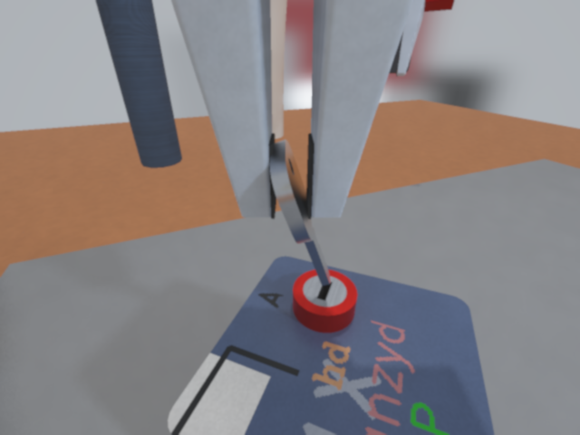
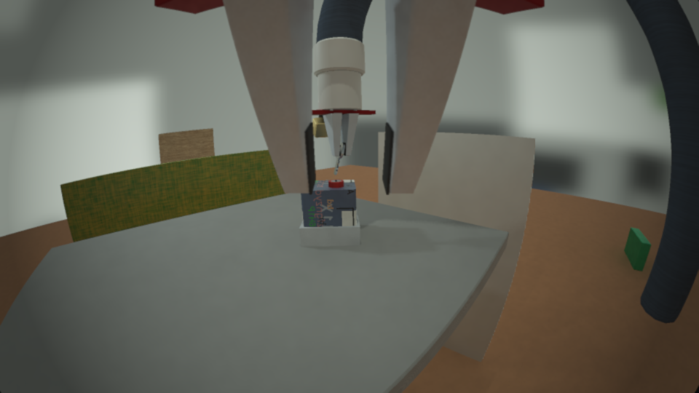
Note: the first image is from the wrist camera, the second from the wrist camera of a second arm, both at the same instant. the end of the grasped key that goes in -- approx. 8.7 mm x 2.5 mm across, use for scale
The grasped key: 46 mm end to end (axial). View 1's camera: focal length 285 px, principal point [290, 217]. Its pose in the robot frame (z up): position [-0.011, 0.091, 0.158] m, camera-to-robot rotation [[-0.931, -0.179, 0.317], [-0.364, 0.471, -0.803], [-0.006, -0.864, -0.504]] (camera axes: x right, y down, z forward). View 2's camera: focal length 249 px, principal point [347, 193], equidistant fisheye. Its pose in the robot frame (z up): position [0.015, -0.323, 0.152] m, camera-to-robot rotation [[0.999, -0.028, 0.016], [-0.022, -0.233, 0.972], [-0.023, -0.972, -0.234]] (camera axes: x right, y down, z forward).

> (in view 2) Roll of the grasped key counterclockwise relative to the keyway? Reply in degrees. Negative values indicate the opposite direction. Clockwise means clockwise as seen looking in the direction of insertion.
+21
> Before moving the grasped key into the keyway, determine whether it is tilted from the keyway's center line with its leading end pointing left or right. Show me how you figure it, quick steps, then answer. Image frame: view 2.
Leading end at [335, 174]
30 mm back along its center line: [339, 154]
If it were straight, that would be at [334, 153]
The difference has a component of 5.1 px right
At about 0.71 px/mm, that's 5.1 / 0.71 = 7.2 mm
Its upper end leans asin(7.2 / 30) = 14° that way, so its leading end points left
Answer: left
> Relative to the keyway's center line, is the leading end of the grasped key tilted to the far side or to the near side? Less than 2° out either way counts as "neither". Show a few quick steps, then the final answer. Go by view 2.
If it were straight, the grasped key would be seen about 81° from end-on
It's seen about 95° from end-on
Its upper end leans 95 - 81 = 14° to the far side, so its leading end points to the near side
Answer: near side
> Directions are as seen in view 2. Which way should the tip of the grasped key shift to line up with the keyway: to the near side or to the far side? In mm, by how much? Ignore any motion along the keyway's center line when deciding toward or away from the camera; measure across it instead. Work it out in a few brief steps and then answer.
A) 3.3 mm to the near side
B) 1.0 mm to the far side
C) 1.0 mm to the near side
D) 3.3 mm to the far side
View 2: leading end at [335, 174], keyway at [336, 180]
View 1: leading end at [326, 279], keyway at [324, 290]
Let g be the gap along the axis, d the offset away from view 2's camera, and s the offset to the right in view 2
s ≈ -0.9 mm
In view 2 it looks 8.4 mm out along the axis: 0.98 g + 0.18 d = 8.4
In view 1 it looks 3.3 mm out along the axis: 0.72 g - 0.69 d + 0.13 s = 3.3
Solving: g = 8.0 mm, d = 3.3 mm
Answer: A
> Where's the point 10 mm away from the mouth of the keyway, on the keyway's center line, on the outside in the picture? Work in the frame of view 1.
[326, 267]
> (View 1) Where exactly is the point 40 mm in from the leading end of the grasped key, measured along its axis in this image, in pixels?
[286, 174]
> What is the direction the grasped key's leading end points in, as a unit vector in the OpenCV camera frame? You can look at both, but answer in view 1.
[0.31, 0.74, 0.60]
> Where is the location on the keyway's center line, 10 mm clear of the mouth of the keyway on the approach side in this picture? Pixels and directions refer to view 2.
[335, 173]
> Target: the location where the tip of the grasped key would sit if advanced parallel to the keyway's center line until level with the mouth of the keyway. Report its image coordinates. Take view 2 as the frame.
[335, 180]
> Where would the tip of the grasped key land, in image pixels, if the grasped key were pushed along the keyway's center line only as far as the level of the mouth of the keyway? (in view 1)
[325, 297]
